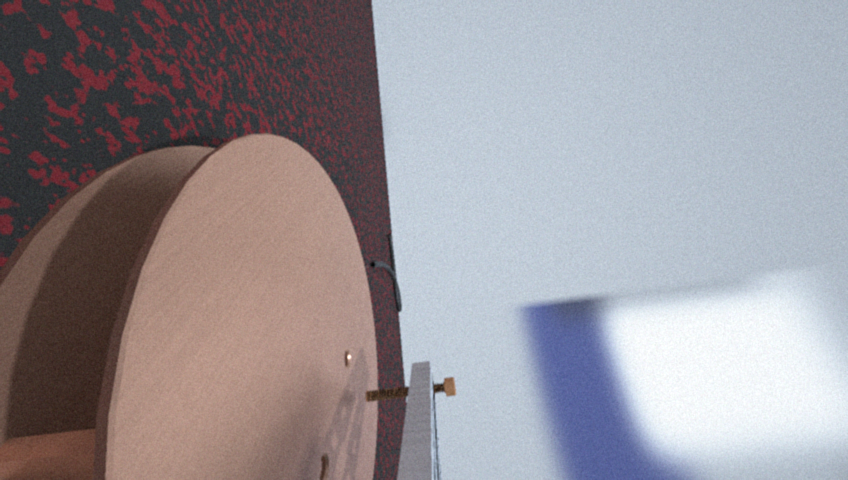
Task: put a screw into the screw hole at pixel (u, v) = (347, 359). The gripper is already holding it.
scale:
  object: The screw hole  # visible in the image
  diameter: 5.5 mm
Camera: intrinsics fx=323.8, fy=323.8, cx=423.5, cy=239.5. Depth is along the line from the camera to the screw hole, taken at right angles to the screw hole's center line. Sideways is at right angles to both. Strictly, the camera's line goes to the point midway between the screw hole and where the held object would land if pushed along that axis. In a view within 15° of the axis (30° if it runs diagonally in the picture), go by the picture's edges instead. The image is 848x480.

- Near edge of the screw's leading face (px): (365, 396)
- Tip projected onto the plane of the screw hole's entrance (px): (357, 397)
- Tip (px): (366, 396)
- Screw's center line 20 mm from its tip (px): (420, 390)
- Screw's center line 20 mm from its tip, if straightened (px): (420, 390)
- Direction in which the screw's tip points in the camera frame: [-0.99, 0.14, 0.05]
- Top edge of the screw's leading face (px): (366, 390)
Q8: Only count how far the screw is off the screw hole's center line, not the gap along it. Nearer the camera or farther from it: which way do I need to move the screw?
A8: Nearer the camera.
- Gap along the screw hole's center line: 3.4 mm
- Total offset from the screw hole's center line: 17.0 mm
